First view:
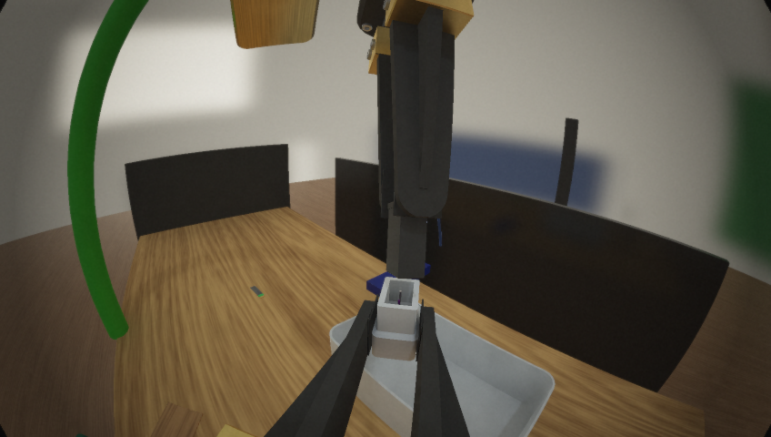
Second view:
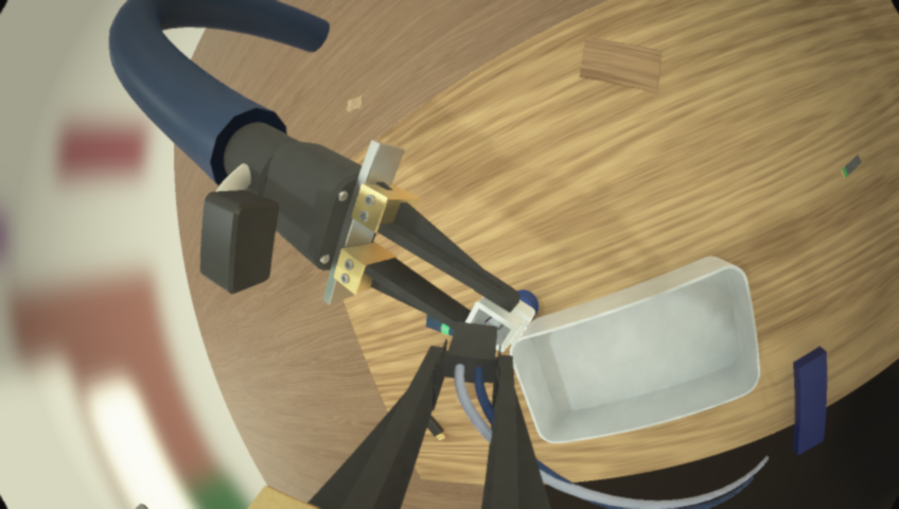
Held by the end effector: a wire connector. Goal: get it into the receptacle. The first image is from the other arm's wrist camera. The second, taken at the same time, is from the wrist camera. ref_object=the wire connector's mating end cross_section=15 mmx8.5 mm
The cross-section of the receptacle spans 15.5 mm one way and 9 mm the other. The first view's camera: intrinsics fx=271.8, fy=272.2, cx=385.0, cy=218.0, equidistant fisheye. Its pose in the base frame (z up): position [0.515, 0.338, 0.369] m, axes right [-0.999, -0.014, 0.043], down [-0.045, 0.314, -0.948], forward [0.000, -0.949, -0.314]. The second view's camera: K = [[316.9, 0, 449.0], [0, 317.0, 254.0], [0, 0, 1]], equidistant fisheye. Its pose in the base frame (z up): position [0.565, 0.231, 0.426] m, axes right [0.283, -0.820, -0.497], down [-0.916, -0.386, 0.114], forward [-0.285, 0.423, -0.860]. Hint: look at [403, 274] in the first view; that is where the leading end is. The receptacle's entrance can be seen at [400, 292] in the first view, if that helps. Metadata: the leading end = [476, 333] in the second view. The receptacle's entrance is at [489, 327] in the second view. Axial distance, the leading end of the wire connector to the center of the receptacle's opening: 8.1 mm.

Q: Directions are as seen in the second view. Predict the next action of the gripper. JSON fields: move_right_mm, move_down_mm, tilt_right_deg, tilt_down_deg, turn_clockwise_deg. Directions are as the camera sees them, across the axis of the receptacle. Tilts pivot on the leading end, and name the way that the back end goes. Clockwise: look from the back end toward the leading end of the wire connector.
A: {"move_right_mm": 2.0, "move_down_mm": 0.0, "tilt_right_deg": -19, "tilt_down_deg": -7, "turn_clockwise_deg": 20}
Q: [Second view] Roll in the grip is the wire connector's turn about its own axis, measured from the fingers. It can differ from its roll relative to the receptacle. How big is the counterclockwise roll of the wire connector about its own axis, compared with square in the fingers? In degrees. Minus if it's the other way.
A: 0.0
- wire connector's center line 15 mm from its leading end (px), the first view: [406, 229]
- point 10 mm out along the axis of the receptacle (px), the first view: [402, 266]
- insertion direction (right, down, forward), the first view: [-0.04, 0.95, 0.30]
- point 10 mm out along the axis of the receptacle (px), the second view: [479, 336]
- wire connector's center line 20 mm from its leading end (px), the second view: [470, 362]
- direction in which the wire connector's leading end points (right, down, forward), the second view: [0.17, -0.25, 0.95]
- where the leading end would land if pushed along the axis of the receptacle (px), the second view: [484, 326]
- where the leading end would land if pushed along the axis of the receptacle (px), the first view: [402, 295]
